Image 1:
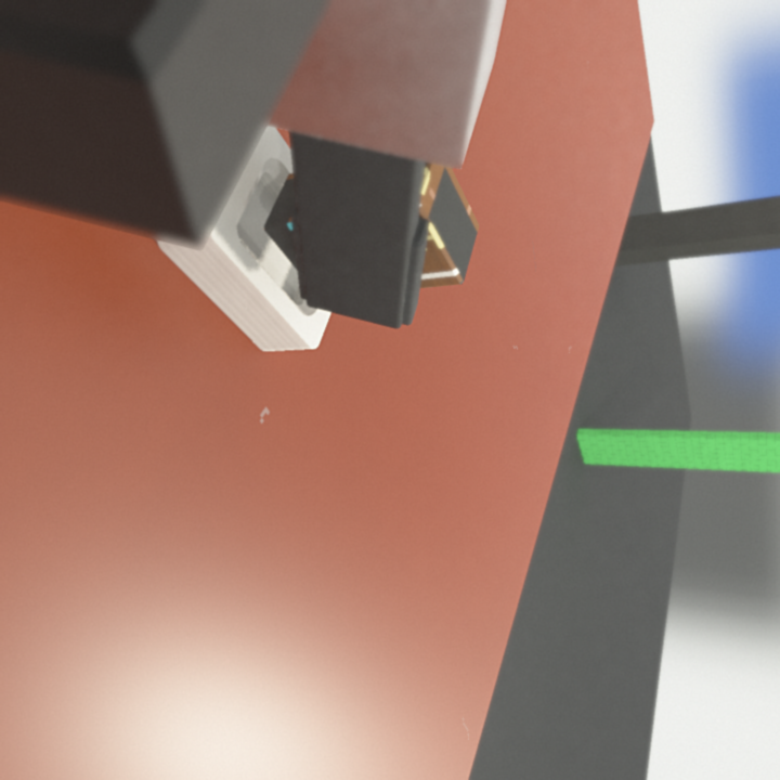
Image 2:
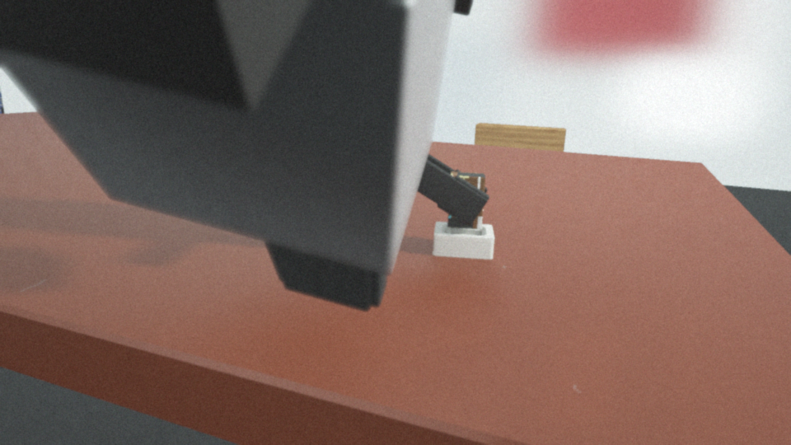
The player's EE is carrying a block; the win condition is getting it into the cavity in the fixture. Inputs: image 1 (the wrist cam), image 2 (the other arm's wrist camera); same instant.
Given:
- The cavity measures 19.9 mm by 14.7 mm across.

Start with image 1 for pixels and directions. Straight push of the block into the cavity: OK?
Yes. It's lined up and straight, so slide it straight in.
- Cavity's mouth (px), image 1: [292, 239]
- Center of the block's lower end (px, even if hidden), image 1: [303, 238]
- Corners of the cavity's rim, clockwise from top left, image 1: [274, 165], [334, 247], [309, 309], [242, 230]
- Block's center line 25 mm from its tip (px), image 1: [434, 217]
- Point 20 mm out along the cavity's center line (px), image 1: [392, 223]
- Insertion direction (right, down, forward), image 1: [-0.85, 0.01, 0.52]
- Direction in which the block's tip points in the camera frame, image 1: [-0.85, 0.01, 0.52]
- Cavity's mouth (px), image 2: [463, 229]
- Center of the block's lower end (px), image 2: [464, 225]
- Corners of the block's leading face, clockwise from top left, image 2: [448, 221], [479, 223], [480, 229], [448, 227]
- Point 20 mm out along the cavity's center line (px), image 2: [466, 193]
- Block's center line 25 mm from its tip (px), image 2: [467, 179]
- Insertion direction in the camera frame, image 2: [-0.03, 0.96, 0.27]
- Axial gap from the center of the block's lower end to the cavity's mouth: 2.4 mm
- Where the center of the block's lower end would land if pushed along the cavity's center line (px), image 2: [464, 229]
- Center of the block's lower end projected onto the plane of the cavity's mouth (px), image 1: [292, 240]
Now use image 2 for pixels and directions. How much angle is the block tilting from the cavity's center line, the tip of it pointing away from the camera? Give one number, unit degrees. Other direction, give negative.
0
